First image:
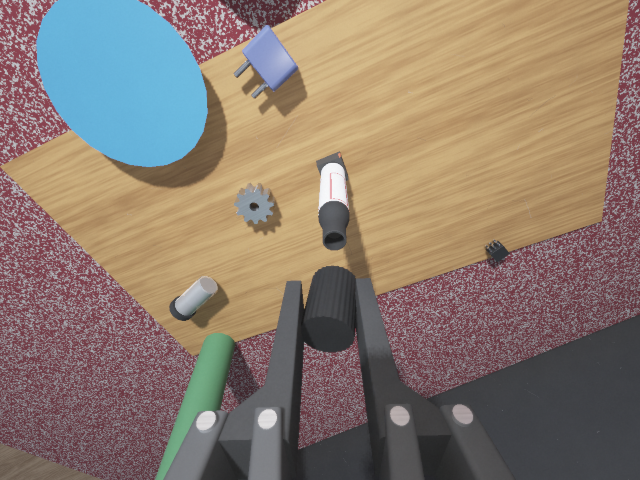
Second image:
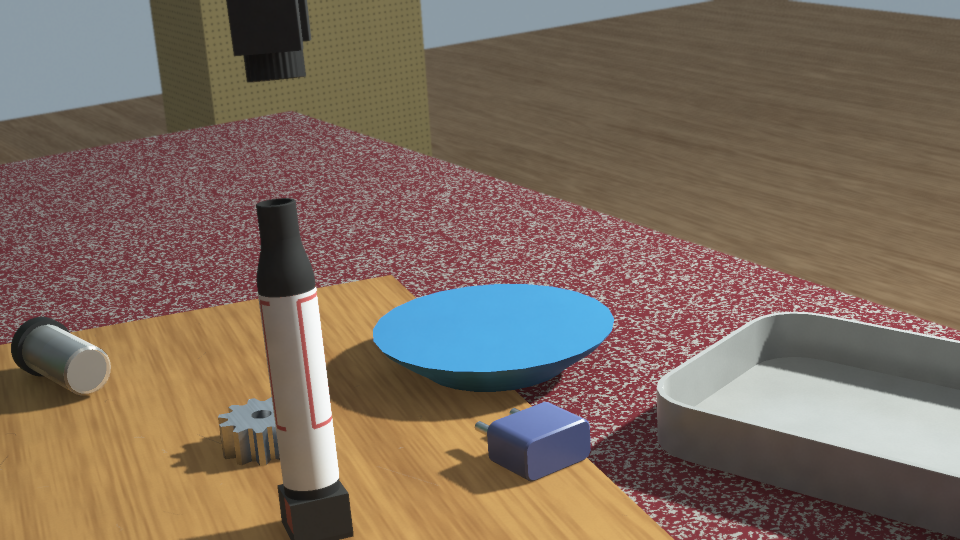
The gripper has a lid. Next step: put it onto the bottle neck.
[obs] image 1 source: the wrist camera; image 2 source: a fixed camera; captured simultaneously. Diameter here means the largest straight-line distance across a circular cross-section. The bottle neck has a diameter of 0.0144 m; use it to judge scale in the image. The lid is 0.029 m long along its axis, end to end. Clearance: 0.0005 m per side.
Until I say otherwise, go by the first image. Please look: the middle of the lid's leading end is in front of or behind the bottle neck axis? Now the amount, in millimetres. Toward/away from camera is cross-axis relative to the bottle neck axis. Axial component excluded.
in front, 5.8 mm
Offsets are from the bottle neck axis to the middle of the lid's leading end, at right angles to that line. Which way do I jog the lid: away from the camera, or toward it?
away
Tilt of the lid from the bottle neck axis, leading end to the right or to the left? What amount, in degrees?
right, 7°
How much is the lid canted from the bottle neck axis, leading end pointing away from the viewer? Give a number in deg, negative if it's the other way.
-1
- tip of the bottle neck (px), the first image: [334, 241]
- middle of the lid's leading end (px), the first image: [334, 283]
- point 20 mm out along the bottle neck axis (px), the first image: [334, 261]
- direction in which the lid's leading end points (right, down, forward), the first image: [0.14, -0.56, 0.81]
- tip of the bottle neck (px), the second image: [275, 202]
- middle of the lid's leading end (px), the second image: [276, 79]
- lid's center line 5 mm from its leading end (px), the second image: [274, 65]
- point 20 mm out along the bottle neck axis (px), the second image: [268, 147]
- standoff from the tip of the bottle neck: 44.1 mm
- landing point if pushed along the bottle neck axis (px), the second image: [291, 200]
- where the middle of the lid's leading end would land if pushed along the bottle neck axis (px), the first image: [333, 232]
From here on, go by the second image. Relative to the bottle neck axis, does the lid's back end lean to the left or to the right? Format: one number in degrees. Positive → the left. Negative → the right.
0
